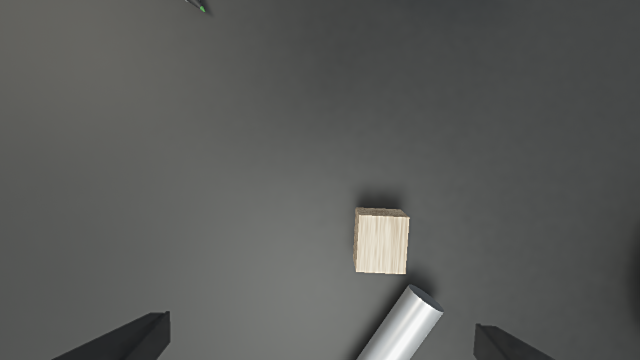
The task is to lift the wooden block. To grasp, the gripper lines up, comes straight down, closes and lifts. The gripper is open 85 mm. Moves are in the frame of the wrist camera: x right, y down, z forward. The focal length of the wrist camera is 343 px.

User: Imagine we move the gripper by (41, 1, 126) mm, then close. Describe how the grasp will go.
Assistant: The fingers miss it, and close on air.

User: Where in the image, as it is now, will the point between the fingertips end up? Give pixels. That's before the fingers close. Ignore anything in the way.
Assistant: (384, 247)

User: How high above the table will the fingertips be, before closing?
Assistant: 32 mm

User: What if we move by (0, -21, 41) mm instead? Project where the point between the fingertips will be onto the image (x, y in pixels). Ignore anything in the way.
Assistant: (320, 233)

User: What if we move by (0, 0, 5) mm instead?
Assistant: (321, 324)
